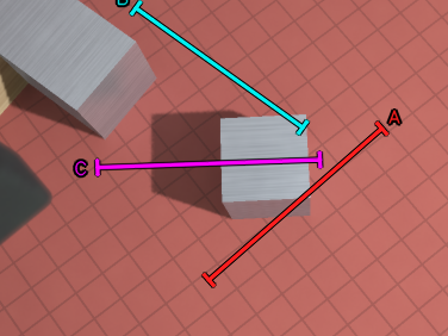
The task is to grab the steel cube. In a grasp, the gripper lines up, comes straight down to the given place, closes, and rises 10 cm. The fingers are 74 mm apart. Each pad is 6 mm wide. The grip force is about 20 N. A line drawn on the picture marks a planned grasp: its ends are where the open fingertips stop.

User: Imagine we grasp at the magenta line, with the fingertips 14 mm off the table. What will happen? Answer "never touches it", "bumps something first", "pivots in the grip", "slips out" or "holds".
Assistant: holds
